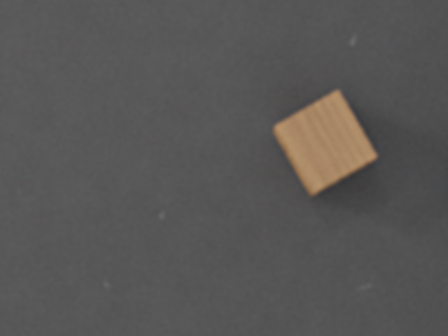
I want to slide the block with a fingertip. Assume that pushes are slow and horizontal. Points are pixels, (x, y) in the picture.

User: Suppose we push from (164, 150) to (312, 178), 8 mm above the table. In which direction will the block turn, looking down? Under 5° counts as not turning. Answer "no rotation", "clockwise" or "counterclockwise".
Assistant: counterclockwise
